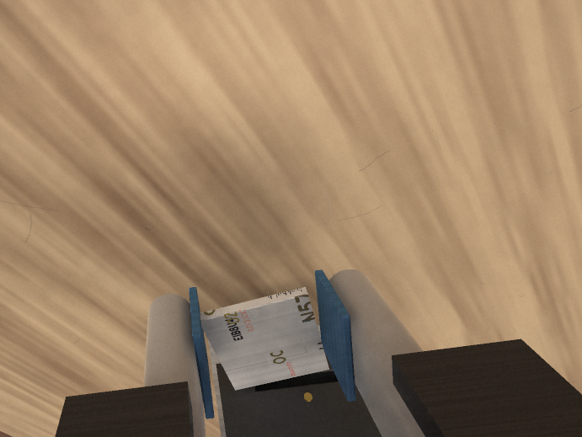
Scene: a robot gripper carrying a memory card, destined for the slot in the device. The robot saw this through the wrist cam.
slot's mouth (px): [303, 379]
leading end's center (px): [280, 376]
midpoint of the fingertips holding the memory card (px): [259, 315]
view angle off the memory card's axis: 27.5°
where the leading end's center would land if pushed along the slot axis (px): [280, 381]

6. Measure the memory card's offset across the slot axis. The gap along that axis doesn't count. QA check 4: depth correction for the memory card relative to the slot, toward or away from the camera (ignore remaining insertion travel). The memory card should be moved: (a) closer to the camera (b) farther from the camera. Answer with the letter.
b

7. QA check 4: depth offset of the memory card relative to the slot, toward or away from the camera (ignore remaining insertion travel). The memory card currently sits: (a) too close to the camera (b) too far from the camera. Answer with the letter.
a

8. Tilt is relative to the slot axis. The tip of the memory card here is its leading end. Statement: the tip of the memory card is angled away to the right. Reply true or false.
true

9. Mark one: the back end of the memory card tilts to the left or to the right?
left
